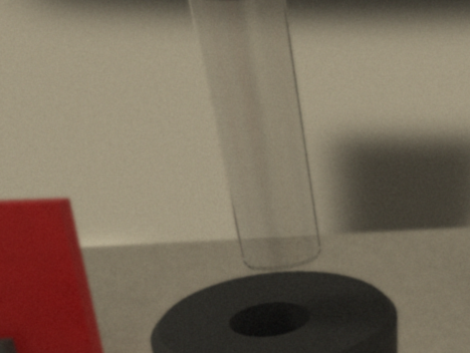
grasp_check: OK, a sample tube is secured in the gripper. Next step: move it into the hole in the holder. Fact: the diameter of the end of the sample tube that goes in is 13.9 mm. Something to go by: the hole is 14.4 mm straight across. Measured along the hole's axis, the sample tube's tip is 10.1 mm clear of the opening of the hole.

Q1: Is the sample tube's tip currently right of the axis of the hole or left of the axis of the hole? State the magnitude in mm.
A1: Right, 3 mm
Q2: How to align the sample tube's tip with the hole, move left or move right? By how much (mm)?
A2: Left, 3 mm
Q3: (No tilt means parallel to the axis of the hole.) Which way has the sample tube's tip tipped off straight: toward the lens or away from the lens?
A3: Toward the lens, by 2.5°.
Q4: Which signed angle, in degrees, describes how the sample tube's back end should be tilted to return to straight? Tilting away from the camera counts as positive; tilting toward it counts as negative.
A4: -2.5°
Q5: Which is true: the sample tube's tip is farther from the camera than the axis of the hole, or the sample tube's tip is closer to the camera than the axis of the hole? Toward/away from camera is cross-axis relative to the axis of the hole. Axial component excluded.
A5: Farther
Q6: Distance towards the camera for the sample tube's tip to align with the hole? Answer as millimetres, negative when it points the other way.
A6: 3
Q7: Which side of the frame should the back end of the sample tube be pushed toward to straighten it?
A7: Right
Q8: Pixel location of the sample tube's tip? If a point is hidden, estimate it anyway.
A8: (283, 259)
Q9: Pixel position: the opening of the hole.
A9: (270, 318)
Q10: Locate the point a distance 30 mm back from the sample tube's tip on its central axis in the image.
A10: (251, 79)
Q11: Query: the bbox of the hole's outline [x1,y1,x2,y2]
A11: [229, 302, 310, 336]
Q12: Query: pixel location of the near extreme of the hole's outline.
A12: (271, 336)
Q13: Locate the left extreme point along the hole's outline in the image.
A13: (228, 322)
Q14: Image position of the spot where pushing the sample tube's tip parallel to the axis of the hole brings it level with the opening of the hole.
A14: (288, 310)
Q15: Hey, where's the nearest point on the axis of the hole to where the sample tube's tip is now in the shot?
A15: (264, 265)
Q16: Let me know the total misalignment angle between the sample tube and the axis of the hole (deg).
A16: 4.9 degrees
